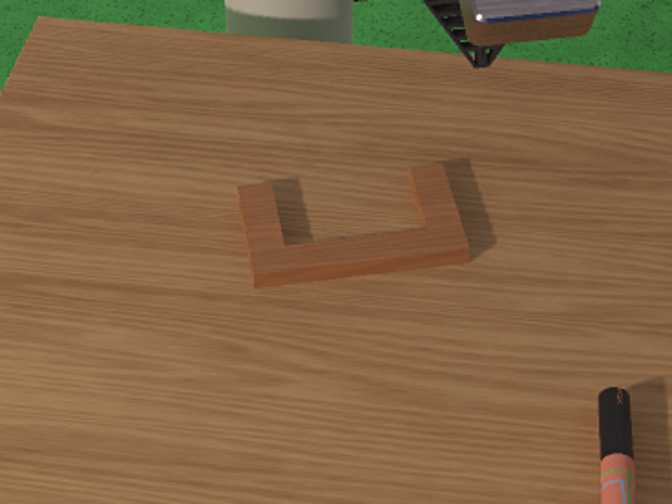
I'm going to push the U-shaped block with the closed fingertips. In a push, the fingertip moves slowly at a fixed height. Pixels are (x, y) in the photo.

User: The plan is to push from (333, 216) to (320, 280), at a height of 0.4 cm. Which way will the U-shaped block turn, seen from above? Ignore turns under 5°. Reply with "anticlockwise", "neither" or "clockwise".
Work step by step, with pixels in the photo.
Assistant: In the photo, it goes mostly down.
The center of mass is at (354, 235).
The push's line passes left of the center of mass.
Pushing down, left of the center of mass, turns it counterclockwise.
Answer: anticlockwise
